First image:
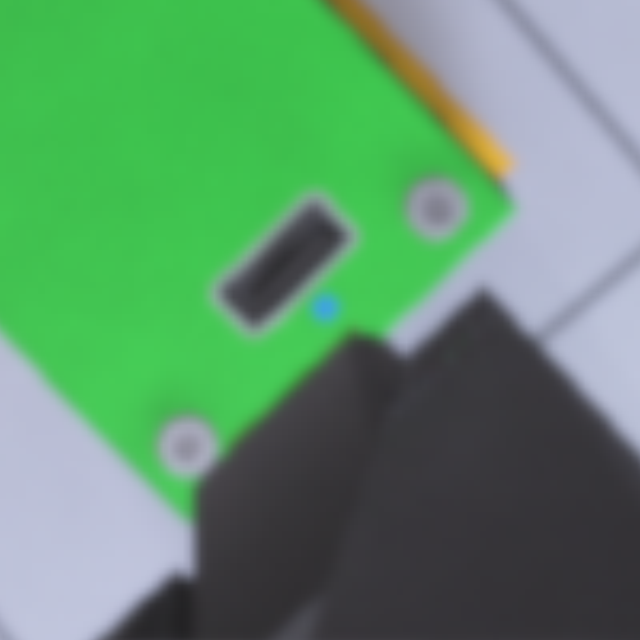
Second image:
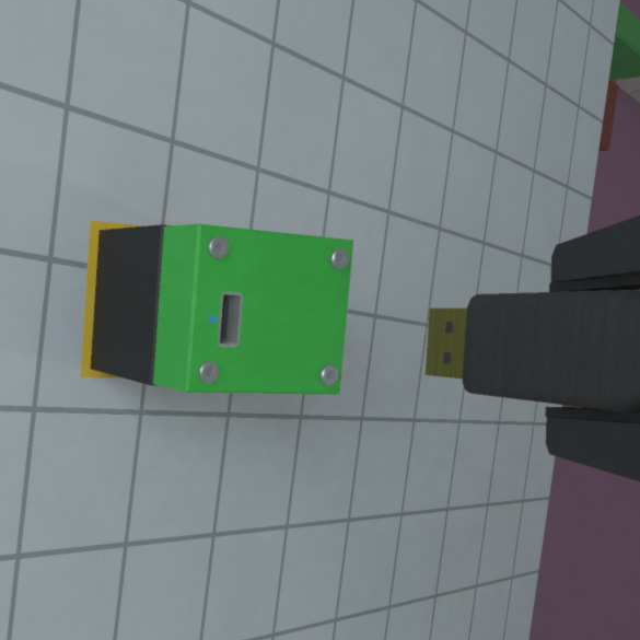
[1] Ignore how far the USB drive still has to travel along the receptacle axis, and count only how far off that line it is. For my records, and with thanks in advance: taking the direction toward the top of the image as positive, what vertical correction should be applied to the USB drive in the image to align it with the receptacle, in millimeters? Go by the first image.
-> +1.9 mm

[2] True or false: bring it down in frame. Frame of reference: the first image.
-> False

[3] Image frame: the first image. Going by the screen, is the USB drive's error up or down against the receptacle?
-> The error is down on the screen.

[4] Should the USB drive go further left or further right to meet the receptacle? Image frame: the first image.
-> left

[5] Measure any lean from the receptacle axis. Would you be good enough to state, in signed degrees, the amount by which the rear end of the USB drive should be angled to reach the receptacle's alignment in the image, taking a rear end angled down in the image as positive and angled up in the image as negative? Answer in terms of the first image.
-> -6.0°

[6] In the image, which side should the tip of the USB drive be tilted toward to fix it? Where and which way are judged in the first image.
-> Right

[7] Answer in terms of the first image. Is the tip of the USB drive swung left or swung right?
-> It's swung left.

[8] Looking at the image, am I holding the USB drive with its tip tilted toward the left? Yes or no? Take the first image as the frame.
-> Yes
